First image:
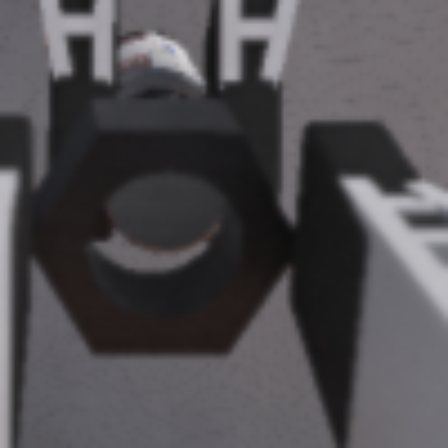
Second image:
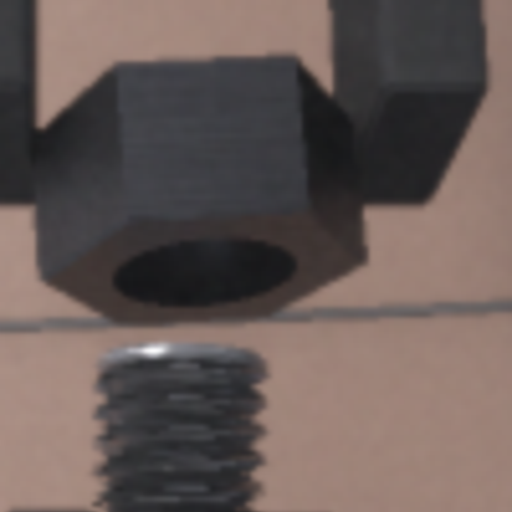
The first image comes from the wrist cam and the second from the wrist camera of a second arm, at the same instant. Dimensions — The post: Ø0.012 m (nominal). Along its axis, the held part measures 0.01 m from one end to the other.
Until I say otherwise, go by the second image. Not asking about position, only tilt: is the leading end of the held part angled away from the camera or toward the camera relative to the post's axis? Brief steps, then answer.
Leading end at (204, 274)
10 mm back along its center line: (193, 133)
If it were straight, that would be at (207, 125)
The difference has a component of 6.4 px away from the camera
At about 5.01 px/mm, that's 6.4 / 5.01 = 1.3 mm
Its rear end leans asin(1.3 / 10) = 7° that way, so its leading end points toward the camera
Answer: Toward

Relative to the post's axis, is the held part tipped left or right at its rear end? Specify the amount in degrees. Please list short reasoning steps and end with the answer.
Leading end at (204, 274)
10 mm back along its center line: (193, 133)
If it were straight, that would be at (207, 125)
The difference has a component of 13.7 px left
At about 14.91 px/mm, that's 13.7 / 14.91 = 0.9 mm
Its rear end leans asin(0.9 / 10) = 5° that way, so its leading end points right
Answer: Left, 5°

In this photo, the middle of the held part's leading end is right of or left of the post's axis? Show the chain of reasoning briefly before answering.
Leading end at (204, 274), post at (181, 358)
Gap along the axis ≈ 5.7 mm
Pushed straight on, it lands at (203, 359)
Its miss has a component of 21.8 px right
Scale that way ≈ 15.06 px/mm
Offset = 21.8 / 15.06 = 1.4 mm
Answer: Right
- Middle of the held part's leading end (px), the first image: (152, 205)
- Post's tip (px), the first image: (167, 192)
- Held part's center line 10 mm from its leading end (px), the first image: (165, 246)
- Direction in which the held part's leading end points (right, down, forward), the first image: [-0.07, -0.34, 0.94]
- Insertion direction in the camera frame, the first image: [0.01, -0.20, 0.98]
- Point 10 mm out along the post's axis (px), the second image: (183, 208)
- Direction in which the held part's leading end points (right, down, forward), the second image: [0.07, 0.99, -0.15]
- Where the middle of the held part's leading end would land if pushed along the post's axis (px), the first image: (151, 194)

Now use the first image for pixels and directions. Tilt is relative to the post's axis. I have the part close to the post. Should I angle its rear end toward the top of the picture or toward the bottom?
Top

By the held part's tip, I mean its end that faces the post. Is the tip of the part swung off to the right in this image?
No.
